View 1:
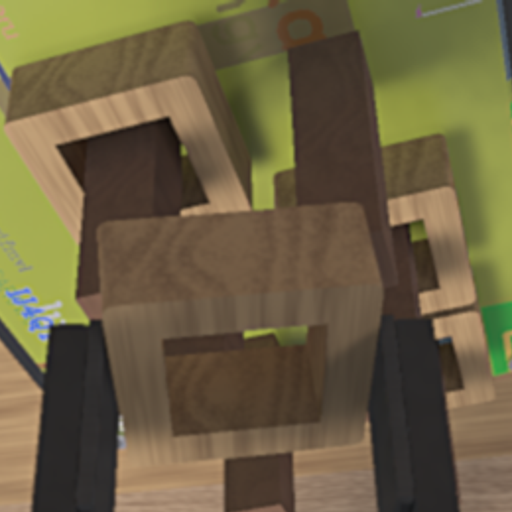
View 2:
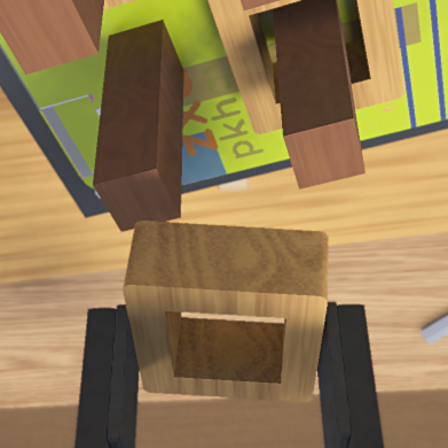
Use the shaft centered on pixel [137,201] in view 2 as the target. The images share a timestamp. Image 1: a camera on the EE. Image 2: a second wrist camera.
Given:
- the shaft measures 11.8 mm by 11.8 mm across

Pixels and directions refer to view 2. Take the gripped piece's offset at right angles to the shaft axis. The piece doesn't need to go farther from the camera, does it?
No, it doesn't.
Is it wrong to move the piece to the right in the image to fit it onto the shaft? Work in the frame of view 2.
Yes
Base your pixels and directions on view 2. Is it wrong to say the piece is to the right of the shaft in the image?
No
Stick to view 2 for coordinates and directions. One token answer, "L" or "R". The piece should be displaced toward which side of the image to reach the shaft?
L
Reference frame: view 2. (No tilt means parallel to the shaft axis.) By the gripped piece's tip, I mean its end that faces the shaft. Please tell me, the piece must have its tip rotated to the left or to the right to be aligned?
To the left.
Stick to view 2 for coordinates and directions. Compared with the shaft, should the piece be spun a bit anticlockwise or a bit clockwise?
anticlockwise
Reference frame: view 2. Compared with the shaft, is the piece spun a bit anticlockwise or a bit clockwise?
clockwise
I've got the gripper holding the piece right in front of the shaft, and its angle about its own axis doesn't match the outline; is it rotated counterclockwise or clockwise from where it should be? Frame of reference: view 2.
It's rotated 17° clockwise from where it should be.
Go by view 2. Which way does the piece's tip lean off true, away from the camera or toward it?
Toward
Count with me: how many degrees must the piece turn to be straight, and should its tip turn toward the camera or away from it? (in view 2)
2 degrees, away from the camera.
